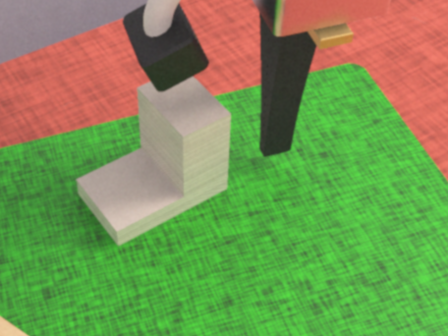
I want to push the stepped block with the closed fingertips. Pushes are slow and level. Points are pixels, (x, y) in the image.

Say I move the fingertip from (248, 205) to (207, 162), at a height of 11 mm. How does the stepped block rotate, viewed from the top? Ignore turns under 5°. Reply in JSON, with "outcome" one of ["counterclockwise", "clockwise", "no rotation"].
{"outcome": "counterclockwise"}
